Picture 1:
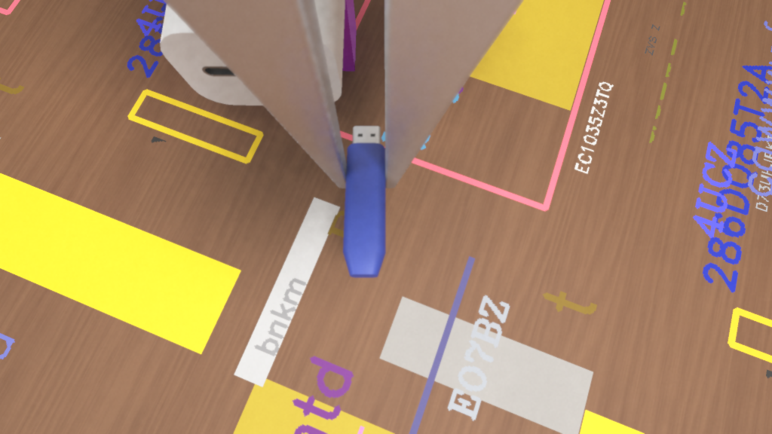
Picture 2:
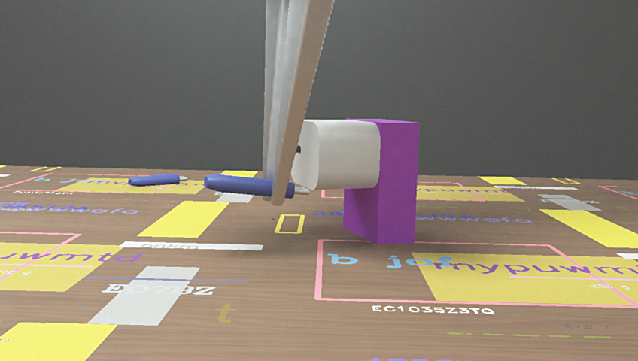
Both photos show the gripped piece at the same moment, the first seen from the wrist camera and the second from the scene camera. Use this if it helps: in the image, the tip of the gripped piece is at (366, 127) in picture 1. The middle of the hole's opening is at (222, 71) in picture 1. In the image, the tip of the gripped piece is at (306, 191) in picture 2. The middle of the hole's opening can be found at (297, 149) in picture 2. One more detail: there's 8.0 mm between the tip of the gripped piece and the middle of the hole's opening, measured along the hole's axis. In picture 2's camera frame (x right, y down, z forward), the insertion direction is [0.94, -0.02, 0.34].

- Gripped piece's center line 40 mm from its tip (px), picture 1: (364, 261)
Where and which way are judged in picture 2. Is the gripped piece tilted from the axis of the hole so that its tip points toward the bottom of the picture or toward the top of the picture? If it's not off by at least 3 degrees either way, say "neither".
Down
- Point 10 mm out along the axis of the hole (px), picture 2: (277, 149)
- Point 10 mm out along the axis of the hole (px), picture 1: (218, 106)
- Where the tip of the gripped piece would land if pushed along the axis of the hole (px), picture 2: (323, 190)
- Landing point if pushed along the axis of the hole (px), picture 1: (367, 103)
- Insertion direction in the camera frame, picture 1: [0.01, -0.97, 0.23]
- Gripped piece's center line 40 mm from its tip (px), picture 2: (214, 182)
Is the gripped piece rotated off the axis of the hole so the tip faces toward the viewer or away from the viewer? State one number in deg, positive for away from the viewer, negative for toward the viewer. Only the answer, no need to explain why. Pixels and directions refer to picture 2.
1
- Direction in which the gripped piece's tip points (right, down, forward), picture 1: [0.00, -0.94, 0.35]
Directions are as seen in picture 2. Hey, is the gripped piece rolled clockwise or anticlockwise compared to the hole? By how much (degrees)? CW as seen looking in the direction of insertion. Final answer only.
0 degrees
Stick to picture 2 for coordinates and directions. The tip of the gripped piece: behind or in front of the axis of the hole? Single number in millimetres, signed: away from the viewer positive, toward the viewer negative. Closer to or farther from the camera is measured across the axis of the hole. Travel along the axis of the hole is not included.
-35
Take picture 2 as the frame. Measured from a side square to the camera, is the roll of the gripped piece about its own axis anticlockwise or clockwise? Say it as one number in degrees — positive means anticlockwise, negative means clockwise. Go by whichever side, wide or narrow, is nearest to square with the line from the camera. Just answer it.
-6
